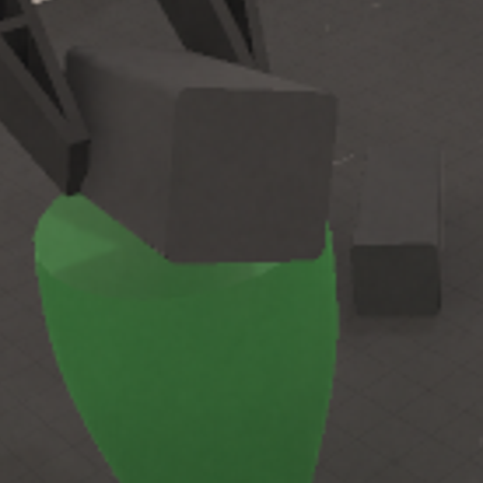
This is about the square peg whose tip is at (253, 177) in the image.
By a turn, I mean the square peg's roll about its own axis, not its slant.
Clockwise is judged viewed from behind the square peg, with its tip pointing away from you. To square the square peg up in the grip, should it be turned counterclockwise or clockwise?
Clockwise
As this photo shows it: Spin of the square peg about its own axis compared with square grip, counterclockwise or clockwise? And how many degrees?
Clockwise, 18°
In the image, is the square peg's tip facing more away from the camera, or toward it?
Toward
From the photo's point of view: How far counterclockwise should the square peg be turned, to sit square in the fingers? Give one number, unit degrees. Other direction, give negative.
18
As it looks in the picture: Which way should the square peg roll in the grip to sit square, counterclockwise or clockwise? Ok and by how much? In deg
Counterclockwise, 18°
